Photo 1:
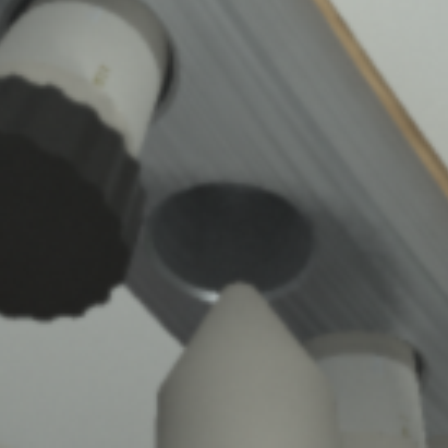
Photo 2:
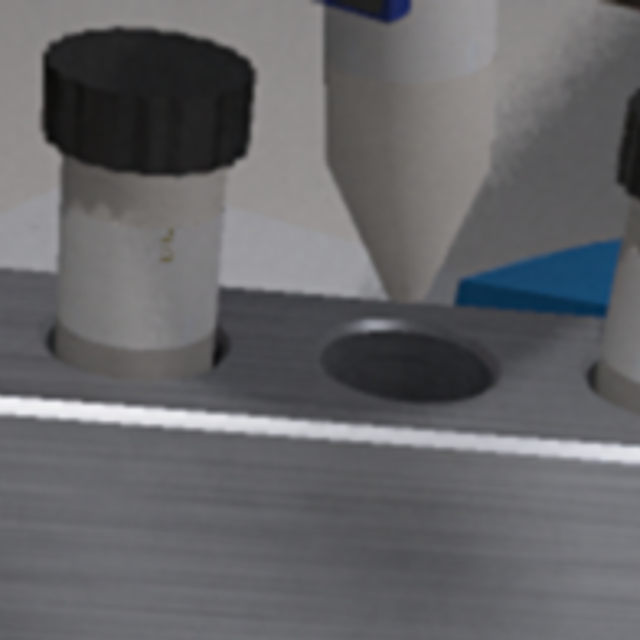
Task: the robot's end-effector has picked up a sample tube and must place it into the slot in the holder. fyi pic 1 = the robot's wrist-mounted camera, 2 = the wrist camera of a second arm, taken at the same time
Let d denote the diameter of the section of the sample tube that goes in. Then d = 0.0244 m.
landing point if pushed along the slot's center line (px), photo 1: (244, 250)
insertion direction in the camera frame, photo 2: [-0.11, 0.80, 0.59]
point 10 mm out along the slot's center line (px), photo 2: (415, 300)
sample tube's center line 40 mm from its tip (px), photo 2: (409, 35)
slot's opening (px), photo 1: (230, 247)
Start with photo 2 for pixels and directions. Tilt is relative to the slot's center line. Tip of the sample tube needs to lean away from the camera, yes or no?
No
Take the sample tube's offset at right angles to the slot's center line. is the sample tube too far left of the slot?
yes
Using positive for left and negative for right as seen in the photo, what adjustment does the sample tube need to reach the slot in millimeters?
-1.5 mm
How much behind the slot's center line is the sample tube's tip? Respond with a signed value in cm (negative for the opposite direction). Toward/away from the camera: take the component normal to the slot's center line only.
-0.18
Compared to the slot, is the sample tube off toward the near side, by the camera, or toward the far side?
Toward the near side, 1.8 mm.
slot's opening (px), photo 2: (407, 360)
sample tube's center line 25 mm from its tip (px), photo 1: (246, 417)
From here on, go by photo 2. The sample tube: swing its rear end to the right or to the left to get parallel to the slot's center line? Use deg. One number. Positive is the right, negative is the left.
6
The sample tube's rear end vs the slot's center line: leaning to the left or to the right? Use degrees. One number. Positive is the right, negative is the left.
-6
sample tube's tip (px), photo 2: (406, 294)
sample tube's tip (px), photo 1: (239, 295)
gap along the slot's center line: 1.17 cm
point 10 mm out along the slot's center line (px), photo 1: (225, 285)
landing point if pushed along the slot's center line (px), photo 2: (396, 363)
